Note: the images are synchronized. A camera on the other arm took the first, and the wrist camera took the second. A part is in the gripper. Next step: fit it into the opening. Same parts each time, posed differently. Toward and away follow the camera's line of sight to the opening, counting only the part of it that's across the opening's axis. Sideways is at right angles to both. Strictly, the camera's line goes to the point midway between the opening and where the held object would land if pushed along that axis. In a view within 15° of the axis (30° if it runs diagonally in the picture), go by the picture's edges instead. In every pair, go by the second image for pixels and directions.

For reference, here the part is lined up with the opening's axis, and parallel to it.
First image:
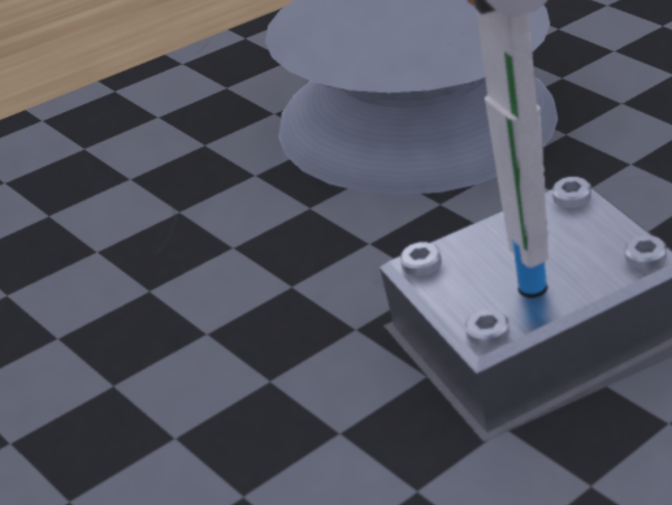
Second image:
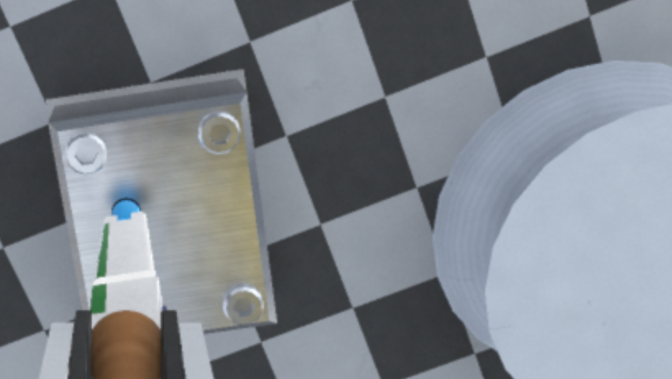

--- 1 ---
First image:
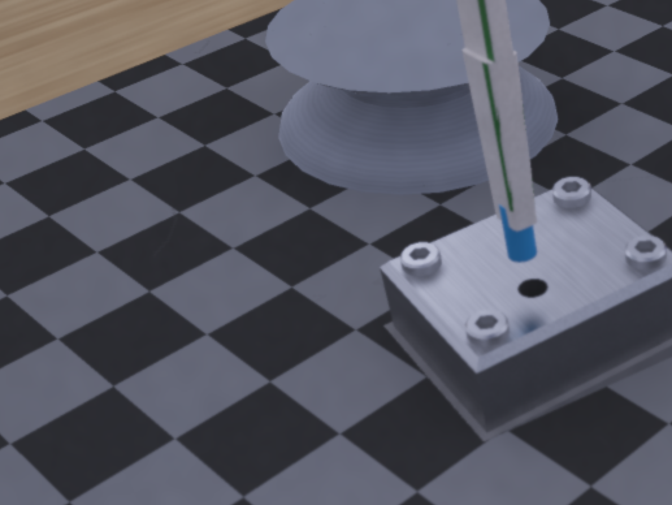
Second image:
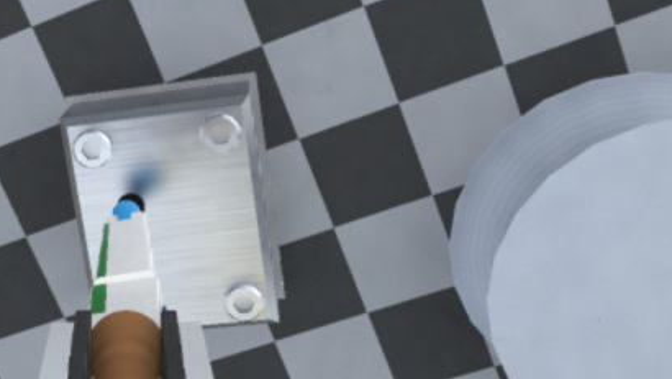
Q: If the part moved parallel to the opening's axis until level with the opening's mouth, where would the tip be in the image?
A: (131, 200)

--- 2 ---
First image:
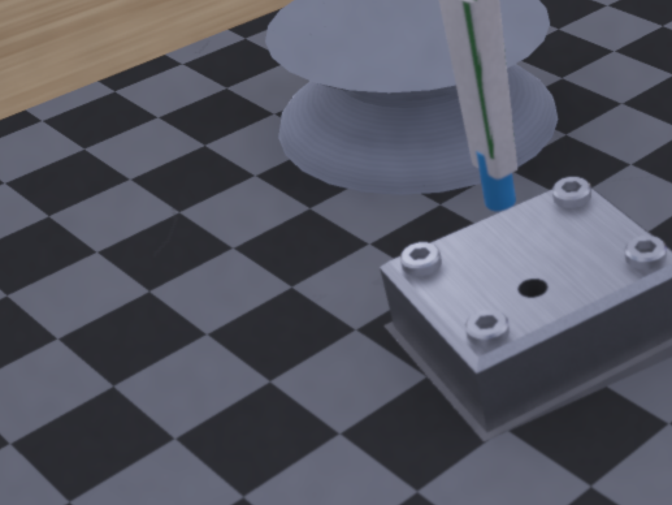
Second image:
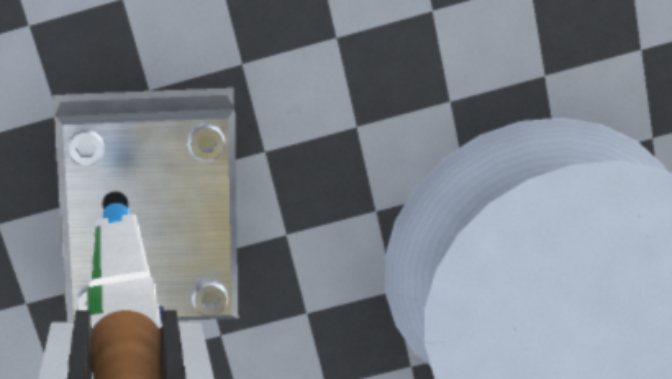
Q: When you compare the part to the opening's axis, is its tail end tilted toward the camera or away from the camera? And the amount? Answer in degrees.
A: 1° toward
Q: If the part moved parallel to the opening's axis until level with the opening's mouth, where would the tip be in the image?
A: (117, 185)

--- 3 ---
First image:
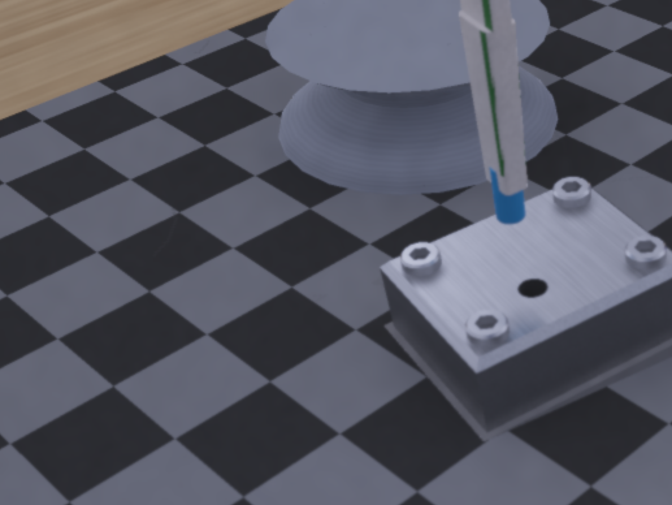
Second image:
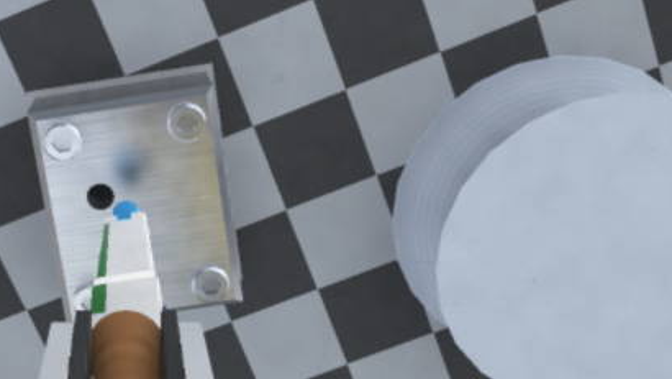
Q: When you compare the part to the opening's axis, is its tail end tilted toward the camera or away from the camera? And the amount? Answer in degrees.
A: 0°
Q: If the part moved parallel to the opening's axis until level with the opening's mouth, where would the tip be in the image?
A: (126, 193)

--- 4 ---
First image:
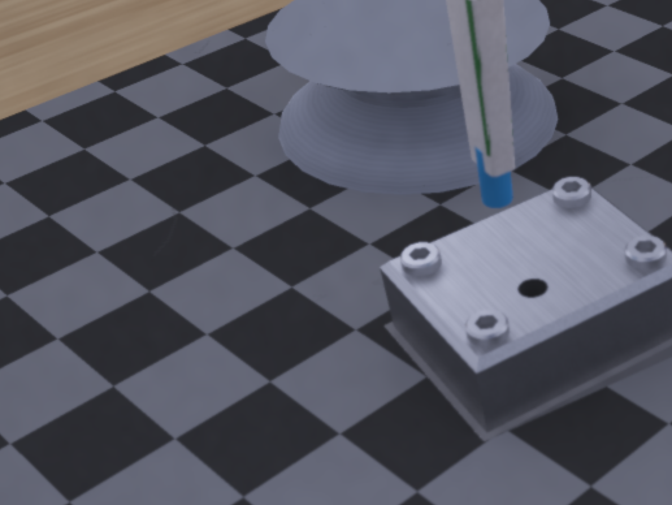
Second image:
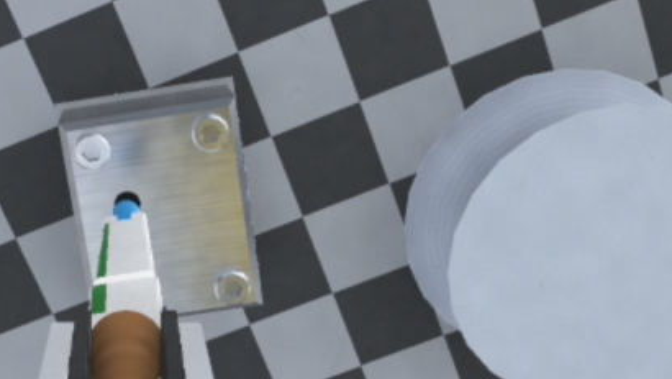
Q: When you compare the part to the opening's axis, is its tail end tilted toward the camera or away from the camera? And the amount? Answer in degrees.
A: 1° away
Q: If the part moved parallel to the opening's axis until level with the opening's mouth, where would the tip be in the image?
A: (125, 183)
